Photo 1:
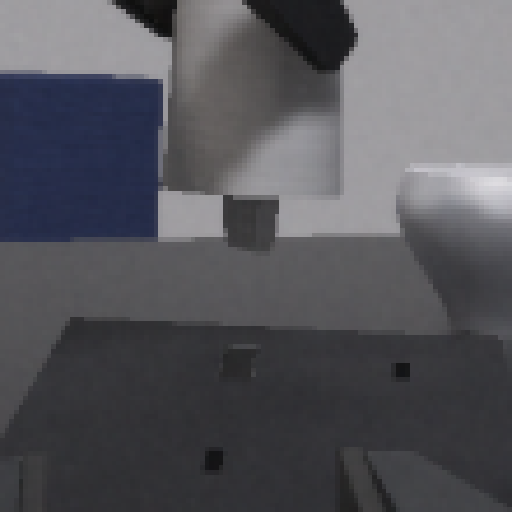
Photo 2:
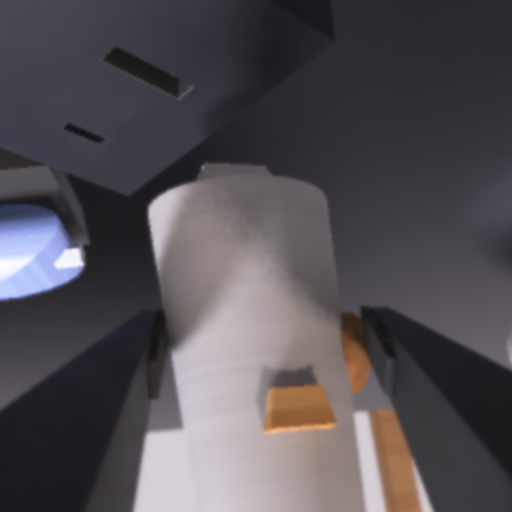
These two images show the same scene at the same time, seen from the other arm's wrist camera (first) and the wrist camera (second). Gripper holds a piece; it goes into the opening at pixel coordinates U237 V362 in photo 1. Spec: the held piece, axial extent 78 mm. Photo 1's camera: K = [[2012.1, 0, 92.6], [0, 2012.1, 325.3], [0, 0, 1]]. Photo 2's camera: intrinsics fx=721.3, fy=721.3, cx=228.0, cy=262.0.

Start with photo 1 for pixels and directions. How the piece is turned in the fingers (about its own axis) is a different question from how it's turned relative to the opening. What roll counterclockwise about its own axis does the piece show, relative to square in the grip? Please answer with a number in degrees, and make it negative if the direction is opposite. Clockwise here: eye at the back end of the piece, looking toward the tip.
-18
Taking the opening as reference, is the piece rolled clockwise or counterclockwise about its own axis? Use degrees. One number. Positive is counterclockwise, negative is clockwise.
22
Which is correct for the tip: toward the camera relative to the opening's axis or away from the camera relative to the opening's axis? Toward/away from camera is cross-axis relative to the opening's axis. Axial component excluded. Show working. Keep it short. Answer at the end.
Photo 1: tip at [248, 248], opening at [237, 362]
Photo 2: tip at [233, 167], opening at [148, 74]
Let g be the gap along the axis, d the offset away from photo 1's camera, and s the offset to the right in photo 1
s ≈ 1.0 mm
In photo 1 it looks 17.5 mm out along the axis: 0.96 g + 0.28 d = 17.5
In photo 2 it looks 16.9 mm across the axis (right is positive): 0.87 d - 0.5 s = 16.9
Solving: g = 12.4 mm, d = 20.0 mm
Answer: away
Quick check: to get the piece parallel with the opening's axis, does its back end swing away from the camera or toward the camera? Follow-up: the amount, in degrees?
toward, 8 degrees
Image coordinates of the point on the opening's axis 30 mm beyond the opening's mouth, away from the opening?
[245, 158]
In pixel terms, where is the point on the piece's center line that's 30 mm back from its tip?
[256, 51]
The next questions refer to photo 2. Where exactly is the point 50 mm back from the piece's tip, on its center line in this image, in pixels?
[270, 426]
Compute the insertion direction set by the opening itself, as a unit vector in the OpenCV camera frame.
[-0.02, -0.90, 0.44]
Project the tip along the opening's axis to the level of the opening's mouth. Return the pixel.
[231, 115]
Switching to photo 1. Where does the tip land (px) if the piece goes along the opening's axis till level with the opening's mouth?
[245, 327]
